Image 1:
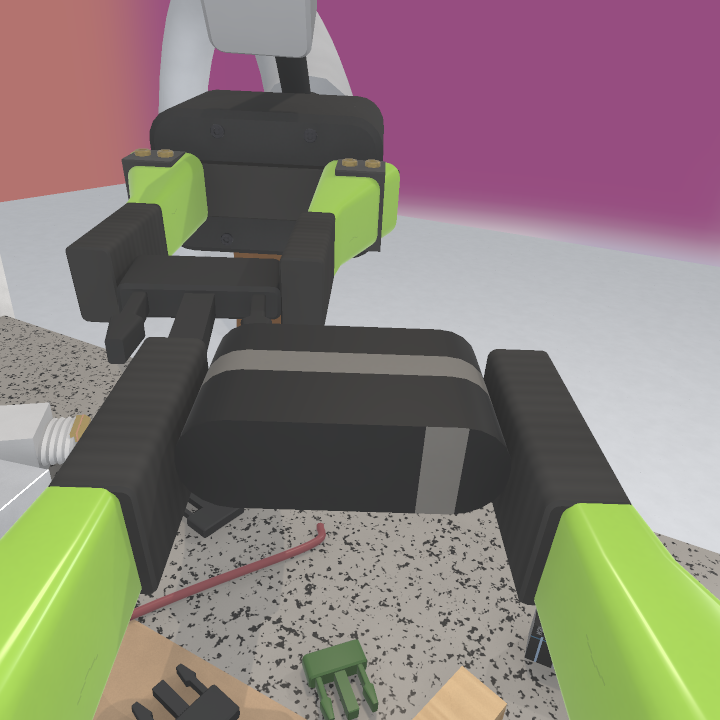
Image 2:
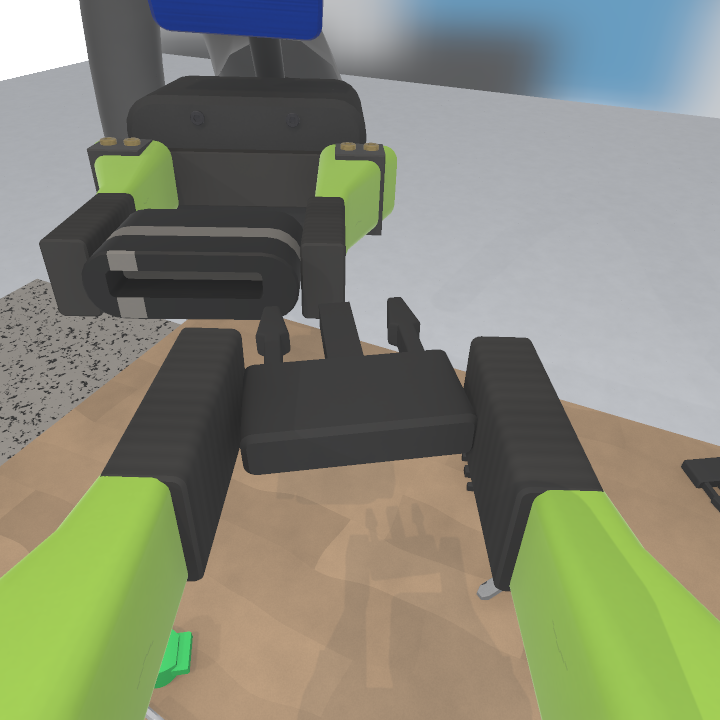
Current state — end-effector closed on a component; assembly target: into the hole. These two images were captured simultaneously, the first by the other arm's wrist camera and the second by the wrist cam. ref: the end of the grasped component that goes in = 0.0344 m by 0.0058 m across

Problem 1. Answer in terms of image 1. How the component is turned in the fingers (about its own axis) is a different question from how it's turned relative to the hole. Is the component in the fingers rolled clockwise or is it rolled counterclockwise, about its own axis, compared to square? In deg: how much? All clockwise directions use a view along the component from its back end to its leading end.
2° counterclockwise

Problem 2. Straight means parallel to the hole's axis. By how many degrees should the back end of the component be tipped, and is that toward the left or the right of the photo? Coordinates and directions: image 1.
6°, toward the right.

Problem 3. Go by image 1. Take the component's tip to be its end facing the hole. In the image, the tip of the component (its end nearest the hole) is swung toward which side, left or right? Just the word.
right

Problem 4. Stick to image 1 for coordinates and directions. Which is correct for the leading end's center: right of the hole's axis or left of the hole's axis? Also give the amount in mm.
32.1 mm left

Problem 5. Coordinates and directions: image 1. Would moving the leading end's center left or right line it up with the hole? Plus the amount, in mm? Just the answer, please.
32.1 mm right

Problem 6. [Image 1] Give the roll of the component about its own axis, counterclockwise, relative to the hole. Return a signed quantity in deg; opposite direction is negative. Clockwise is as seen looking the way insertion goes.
2

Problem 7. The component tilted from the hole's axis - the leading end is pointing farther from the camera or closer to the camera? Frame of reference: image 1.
closer

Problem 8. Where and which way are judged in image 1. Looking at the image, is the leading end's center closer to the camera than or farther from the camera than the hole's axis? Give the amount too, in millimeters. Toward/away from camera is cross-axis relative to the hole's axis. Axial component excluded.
12.2 mm farther

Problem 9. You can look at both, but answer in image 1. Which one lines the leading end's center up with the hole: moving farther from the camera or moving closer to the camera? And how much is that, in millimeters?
12.2 mm closer
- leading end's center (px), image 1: (185, 352)
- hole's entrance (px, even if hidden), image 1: (353, 361)
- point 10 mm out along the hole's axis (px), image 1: (353, 335)
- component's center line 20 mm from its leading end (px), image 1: (198, 309)
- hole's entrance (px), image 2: (185, 285)
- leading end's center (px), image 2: (334, 313)
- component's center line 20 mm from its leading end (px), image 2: (344, 363)
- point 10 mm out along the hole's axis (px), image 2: (174, 305)
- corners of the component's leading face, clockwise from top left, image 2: (263, 306), (402, 296), (401, 319), (266, 329)
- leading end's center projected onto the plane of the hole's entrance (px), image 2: (334, 299)
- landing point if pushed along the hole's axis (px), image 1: (177, 369)
